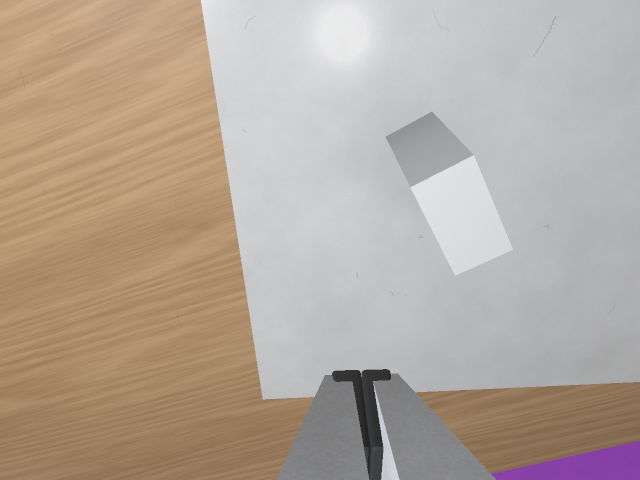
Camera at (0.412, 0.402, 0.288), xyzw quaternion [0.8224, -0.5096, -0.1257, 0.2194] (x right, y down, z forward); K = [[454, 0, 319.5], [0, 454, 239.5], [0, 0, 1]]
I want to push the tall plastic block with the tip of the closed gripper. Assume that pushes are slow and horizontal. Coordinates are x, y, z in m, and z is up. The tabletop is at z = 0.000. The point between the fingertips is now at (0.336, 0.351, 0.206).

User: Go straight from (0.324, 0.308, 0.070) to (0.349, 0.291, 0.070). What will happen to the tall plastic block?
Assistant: It starts to tip over.
